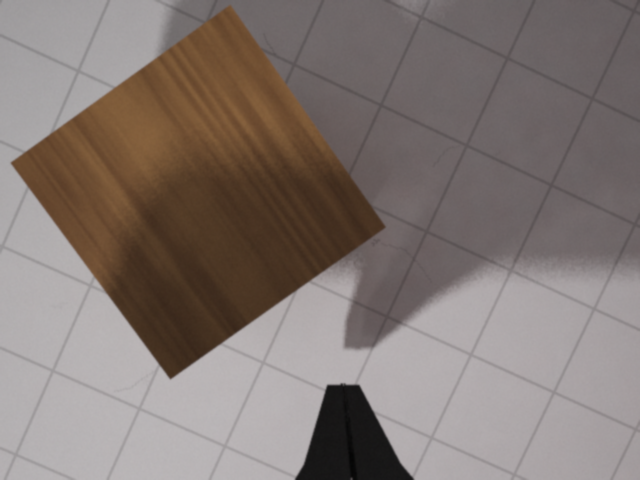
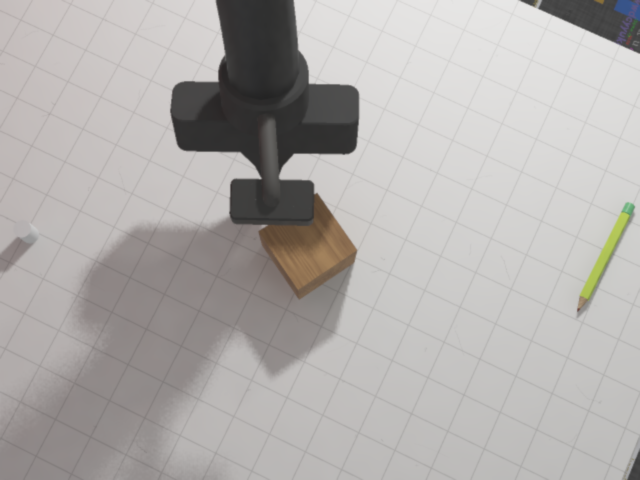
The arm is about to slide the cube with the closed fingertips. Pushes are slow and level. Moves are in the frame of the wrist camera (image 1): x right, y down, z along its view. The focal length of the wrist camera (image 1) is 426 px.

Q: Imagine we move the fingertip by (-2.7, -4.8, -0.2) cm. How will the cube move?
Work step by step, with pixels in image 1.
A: The push goes from (342, 393) to (265, 258).
In image 1, it goes mostly up.
The center of mass is at (227, 201). Projected to the push's height, it's at (235, 203).
The push's line passes through the center of mass.
Pushing up, through the center of mass, slides it with almost no turn.
Answer: It slides along with almost no turn.
